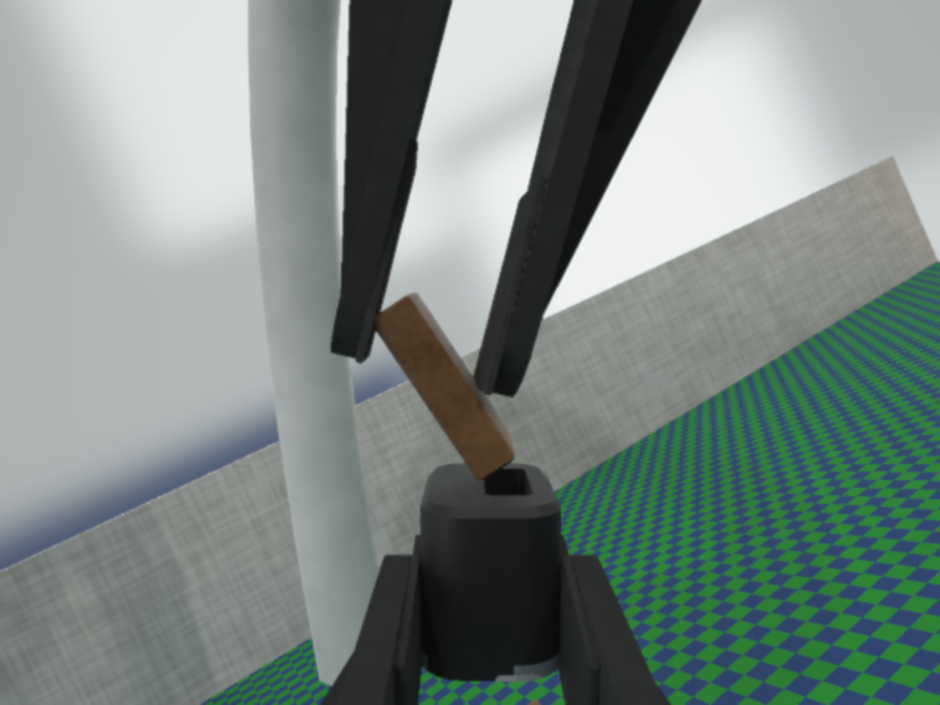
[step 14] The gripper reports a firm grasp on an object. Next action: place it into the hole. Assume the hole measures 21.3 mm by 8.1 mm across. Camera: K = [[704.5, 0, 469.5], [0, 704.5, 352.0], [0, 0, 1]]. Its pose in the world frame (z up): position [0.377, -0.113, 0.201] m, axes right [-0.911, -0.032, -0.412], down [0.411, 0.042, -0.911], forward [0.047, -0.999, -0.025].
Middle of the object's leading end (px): x=495, y=455
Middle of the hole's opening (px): x=506, y=480
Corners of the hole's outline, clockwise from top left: x=482, y=468, x=524, y=468, x=534, y=495, x=484, y=495
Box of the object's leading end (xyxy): [478, 433, 513, 479]
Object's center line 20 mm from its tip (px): x=431, y=360
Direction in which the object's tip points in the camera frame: [0.55, 0.83, 0.10]
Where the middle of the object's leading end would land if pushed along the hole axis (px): x=495, y=484
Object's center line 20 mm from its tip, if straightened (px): x=495, y=341
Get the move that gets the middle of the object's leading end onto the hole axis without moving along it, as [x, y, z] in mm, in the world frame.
[-1.9, -2.7, -0.8]
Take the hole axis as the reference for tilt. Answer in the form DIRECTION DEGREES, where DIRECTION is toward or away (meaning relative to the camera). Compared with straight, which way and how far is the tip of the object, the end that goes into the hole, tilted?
away 6
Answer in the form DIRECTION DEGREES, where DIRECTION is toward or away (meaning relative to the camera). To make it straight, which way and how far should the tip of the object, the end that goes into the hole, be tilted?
toward 6
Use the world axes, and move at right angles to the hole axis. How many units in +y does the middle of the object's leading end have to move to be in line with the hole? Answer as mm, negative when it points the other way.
-2.7
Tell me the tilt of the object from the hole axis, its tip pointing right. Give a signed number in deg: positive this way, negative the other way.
+33
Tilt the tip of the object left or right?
Left
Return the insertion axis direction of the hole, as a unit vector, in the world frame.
[0.41, -0.01, -0.91]
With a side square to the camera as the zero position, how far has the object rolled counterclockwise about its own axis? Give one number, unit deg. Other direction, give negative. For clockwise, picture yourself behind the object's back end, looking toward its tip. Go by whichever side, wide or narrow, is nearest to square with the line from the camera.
-6
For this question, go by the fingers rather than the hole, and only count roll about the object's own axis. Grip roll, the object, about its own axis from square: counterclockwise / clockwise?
Clockwise
